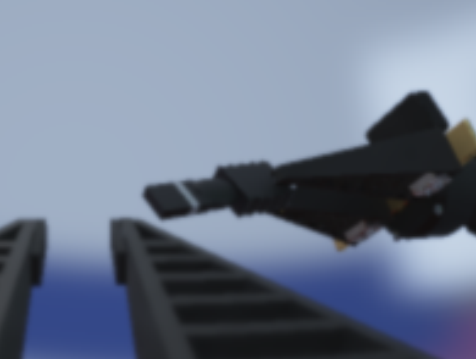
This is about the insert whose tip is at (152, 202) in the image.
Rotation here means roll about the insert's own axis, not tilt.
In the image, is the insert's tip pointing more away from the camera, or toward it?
toward
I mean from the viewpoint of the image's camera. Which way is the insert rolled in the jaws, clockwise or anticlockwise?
anticlockwise
